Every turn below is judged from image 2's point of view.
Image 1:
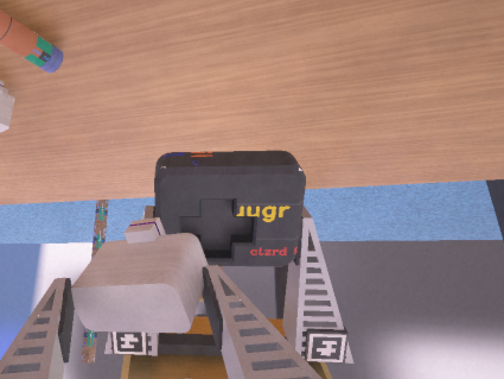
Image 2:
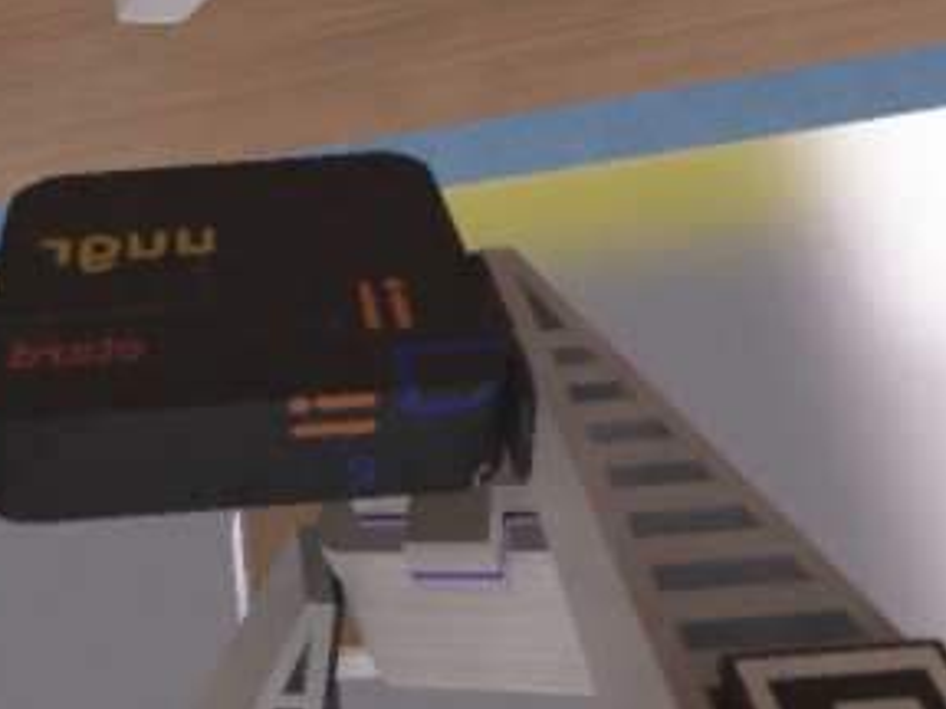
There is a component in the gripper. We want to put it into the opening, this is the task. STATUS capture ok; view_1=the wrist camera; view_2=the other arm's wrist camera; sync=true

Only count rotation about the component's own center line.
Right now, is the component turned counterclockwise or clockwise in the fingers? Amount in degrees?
Clockwise, 19°
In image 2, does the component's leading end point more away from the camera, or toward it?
Toward
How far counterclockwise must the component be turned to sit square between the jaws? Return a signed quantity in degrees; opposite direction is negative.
+19
